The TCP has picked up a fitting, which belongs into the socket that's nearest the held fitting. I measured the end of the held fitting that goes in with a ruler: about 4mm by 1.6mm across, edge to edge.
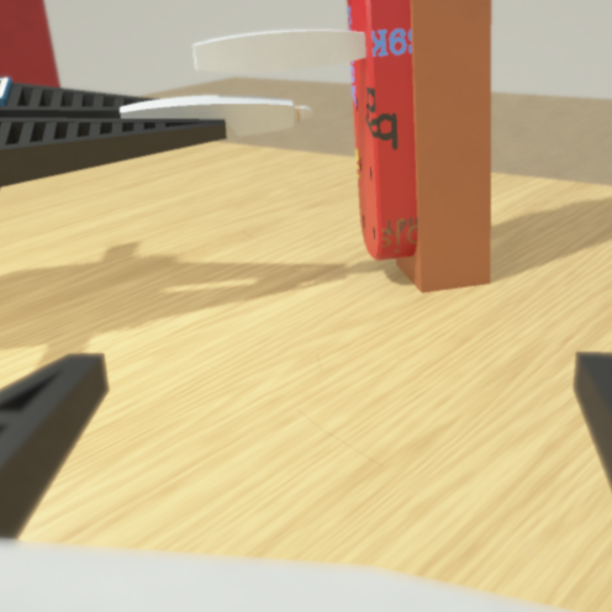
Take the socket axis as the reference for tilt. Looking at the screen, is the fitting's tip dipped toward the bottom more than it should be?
Yes

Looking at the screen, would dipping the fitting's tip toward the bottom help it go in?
No

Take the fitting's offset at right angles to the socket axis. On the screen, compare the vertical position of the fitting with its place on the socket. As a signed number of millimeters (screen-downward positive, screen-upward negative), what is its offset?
-1.0 mm
